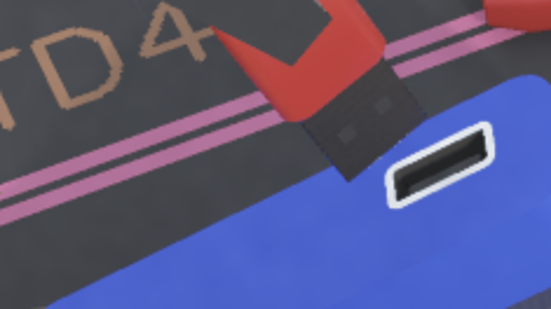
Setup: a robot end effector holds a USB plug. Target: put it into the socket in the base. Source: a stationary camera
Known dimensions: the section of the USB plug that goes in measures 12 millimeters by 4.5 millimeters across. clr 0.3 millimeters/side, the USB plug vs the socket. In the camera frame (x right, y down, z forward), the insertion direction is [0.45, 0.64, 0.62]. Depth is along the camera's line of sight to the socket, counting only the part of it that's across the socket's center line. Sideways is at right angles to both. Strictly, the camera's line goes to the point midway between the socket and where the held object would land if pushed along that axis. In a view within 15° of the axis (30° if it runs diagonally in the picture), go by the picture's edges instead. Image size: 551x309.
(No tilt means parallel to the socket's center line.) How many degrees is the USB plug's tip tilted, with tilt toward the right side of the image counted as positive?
-4°
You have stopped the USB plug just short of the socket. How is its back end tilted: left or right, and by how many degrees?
Right, 4°
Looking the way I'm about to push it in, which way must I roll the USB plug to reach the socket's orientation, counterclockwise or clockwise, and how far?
Clockwise, 25°.
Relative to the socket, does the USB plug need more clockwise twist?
Yes.
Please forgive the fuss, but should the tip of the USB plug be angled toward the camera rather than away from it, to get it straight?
No
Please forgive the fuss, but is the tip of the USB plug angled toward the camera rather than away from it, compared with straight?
Yes
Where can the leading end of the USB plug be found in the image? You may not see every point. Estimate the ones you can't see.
[382, 143]
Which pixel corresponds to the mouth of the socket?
[440, 165]
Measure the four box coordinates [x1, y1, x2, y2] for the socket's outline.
[392, 127, 488, 203]
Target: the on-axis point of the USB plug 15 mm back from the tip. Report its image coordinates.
[317, 58]
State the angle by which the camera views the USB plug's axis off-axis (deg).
54°
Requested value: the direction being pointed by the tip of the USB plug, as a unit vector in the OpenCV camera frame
[0.43, 0.72, 0.55]
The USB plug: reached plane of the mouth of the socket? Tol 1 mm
no
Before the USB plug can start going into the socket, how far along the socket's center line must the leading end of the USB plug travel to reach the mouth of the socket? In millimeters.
8.2 mm
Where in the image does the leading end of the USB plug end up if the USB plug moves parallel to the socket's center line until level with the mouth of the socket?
[417, 182]
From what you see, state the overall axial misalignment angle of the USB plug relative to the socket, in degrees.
6°
